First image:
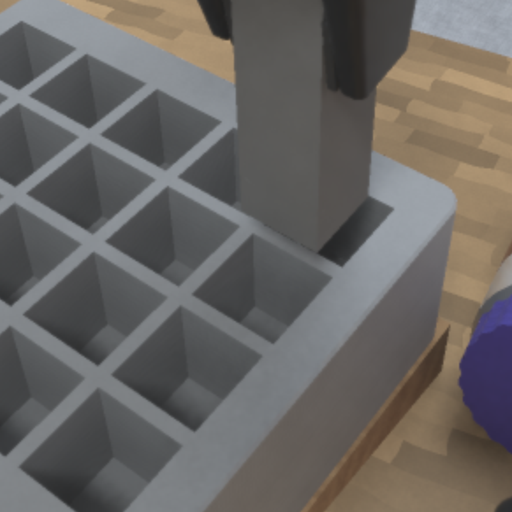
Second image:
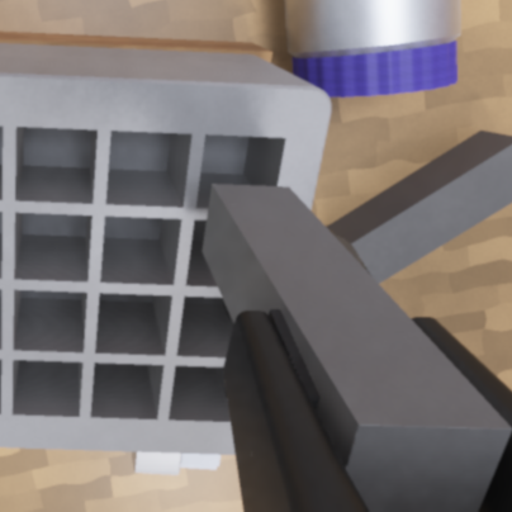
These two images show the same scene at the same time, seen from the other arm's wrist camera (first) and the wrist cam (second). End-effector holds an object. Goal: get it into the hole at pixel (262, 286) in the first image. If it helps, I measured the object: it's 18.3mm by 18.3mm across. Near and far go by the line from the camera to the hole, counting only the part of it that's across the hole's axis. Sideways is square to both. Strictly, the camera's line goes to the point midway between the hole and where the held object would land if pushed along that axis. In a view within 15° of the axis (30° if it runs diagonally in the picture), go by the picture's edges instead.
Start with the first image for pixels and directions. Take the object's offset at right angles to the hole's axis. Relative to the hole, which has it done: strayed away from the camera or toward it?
away
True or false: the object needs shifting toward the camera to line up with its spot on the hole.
True
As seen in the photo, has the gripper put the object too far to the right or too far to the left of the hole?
It has put it too far to the right.
